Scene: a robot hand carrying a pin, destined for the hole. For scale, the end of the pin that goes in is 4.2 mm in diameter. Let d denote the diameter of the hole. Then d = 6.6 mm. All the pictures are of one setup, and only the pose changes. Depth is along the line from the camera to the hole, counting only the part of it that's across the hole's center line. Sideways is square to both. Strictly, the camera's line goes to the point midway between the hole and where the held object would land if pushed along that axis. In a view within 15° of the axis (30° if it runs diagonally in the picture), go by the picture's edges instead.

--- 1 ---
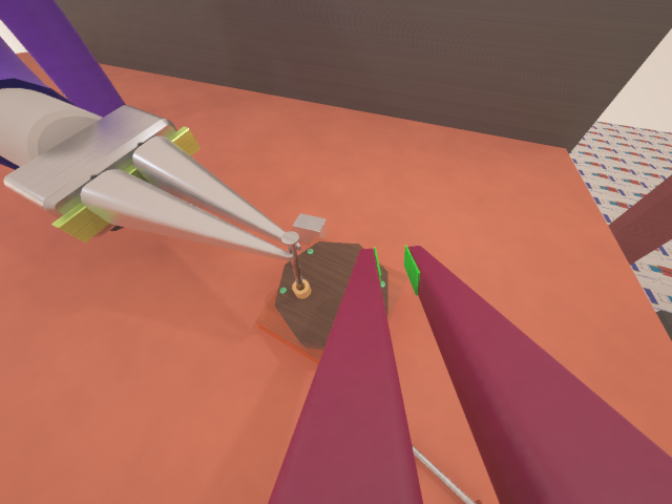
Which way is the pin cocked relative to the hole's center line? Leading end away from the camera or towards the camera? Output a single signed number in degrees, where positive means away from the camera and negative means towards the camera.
-5
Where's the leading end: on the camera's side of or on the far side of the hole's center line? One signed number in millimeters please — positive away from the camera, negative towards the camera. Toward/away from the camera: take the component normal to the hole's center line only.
-3
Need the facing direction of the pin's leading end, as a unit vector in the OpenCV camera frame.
[-0.02, 0.62, 0.79]
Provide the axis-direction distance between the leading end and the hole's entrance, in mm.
5

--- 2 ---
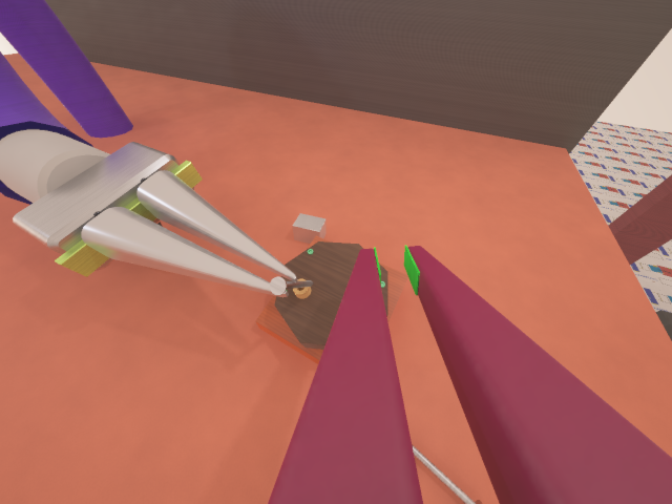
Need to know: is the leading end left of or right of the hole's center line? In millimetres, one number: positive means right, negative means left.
9
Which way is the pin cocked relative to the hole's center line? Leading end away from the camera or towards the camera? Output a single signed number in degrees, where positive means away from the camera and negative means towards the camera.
18
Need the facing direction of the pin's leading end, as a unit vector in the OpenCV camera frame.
[0.26, 0.07, 0.96]
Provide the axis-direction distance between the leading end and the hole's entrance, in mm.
1

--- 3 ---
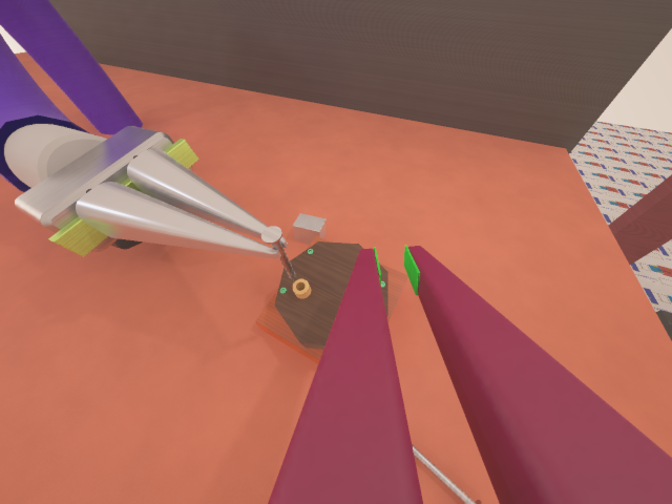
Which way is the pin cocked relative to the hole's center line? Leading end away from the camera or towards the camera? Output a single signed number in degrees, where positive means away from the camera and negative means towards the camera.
-1
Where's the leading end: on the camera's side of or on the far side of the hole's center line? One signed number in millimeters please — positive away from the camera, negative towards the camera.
-4
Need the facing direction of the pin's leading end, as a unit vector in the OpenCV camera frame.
[0.06, 0.51, 0.86]
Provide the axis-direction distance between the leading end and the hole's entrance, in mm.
19
